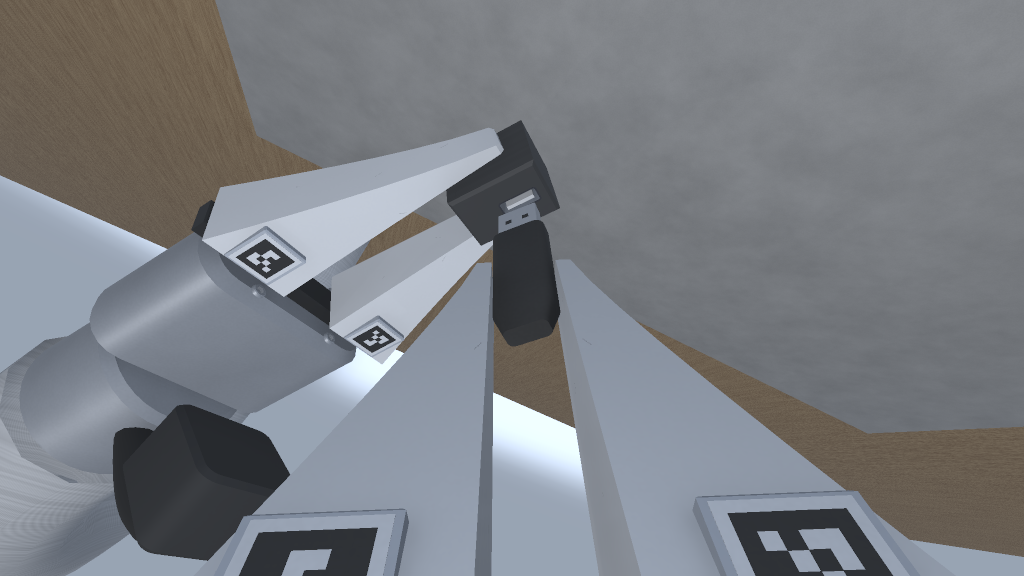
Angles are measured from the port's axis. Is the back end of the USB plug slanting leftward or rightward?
It slants leftward.
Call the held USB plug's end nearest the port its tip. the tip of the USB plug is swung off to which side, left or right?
right
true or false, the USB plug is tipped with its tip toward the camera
false
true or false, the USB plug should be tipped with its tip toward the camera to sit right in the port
true
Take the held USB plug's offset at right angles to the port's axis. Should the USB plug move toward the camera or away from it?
away
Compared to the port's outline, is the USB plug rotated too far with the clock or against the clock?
with
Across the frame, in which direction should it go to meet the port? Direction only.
right
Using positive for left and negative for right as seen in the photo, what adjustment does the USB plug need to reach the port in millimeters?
-1 mm
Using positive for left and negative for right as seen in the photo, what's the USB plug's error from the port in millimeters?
+1 mm
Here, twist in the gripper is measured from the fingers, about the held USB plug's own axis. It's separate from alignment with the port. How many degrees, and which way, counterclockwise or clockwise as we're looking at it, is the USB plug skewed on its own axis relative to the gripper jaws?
22 degrees counterclockwise
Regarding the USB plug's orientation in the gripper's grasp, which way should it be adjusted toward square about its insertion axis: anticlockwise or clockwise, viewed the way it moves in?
Clockwise
